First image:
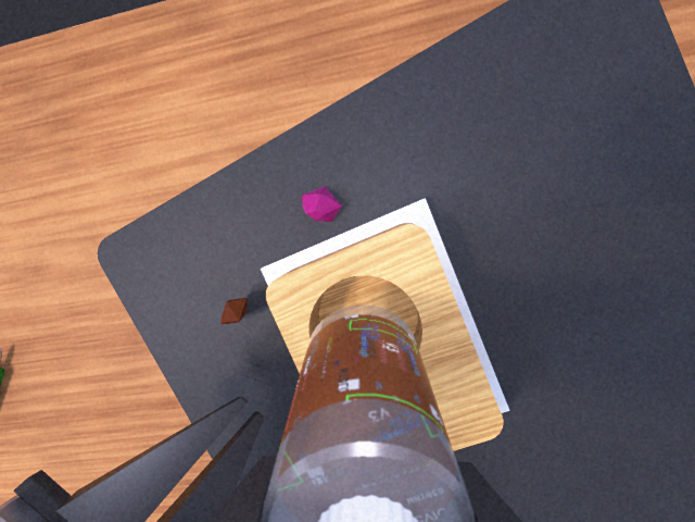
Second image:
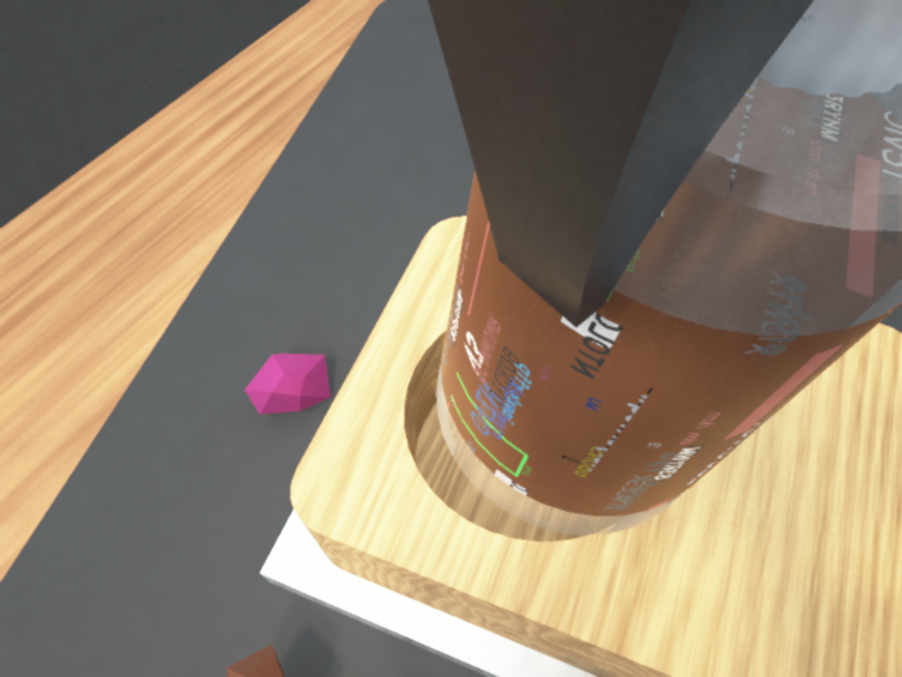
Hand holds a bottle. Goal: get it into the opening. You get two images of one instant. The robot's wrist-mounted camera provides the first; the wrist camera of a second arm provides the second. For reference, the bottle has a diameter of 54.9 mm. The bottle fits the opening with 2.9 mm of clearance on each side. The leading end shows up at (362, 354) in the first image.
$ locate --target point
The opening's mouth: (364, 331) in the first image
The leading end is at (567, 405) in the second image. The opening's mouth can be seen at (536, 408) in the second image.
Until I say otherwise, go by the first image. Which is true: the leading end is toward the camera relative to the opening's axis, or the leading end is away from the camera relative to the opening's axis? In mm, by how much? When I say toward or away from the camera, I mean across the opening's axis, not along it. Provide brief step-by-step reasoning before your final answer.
The first image: leading end at (362, 354), opening at (364, 331)
The second image: leading end at (567, 405), opening at (536, 408)
Let g be the gap along the axis, d the offset away from the first image's camera, and s the offset to the right in the first image
s ≈ 1.1 mm
In the first image it looks 11.2 mm out along the axis: 0.34 g + 0.94 d - 0.01 s = 11.2
In the second image it looks 1.4 mm out along the axis: 0.47 g - 0.63 d + 0.62 s = 1.4
Solving: g = 11.8 mm, d = 7.7 mm
Answer: away, 7.7 mm
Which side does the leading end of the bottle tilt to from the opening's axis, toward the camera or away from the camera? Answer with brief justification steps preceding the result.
Leading end at (362, 354)
50 mm back along its center line: (364, 427)
If it were straight, that would be at (351, 411)
The difference has a component of 13.3 px away from the camera
At about 2.55 px/mm, that's 13.3 / 2.55 = 5.2 mm
Its rear end leans asin(5.2 / 50) = 6° that way, so its leading end points toward the camera
Answer: toward
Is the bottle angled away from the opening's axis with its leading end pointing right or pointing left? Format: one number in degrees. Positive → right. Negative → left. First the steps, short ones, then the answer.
Leading end at (362, 354)
50 mm back along its center line: (364, 427)
If it were straight, that would be at (351, 411)
The difference has a component of 15.4 px right
At about 2.8 px/mm, that's 15.4 / 2.8 = 5.5 mm
Its rear end leans asin(5.5 / 50) = 6° that way, so its leading end points left
Answer: -6
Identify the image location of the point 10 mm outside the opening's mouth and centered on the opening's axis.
(363, 338)
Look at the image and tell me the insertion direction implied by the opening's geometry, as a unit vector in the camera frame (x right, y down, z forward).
[0.11, -0.14, 0.98]
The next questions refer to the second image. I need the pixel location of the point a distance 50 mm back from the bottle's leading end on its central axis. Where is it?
(651, 252)
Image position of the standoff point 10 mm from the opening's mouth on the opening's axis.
(539, 386)
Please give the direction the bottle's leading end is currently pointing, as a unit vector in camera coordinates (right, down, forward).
[-0.10, 0.53, 0.84]
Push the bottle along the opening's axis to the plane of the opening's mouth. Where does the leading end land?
(562, 430)
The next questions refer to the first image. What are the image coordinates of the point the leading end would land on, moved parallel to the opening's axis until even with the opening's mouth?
(363, 345)
